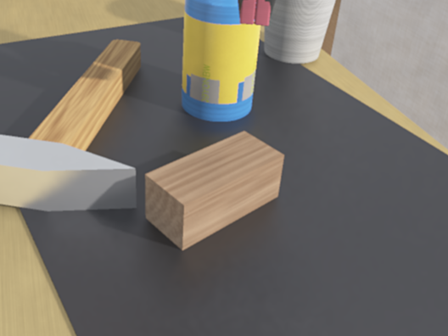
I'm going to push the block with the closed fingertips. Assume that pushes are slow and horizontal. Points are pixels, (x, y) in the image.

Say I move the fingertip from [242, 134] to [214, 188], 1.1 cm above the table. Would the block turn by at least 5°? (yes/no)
yes
